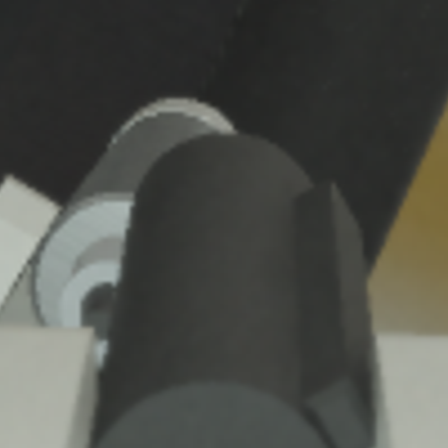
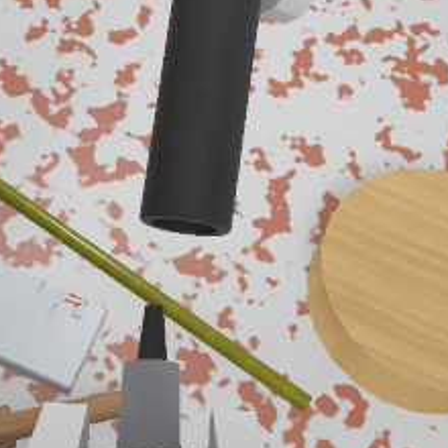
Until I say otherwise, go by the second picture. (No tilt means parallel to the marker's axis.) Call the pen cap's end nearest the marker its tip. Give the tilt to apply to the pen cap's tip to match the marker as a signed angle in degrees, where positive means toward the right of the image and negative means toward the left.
+6°

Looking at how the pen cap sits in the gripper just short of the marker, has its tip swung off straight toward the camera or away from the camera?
Its tip has swung 7° away from the camera.

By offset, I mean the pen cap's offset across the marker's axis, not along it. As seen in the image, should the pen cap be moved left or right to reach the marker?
Left

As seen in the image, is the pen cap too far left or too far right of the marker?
Too far right

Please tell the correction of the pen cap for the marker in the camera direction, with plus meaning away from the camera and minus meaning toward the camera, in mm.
-12.2 mm

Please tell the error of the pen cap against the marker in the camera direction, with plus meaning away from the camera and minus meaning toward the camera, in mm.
+12.2 mm

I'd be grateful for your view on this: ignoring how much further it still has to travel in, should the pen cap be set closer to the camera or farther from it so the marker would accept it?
closer
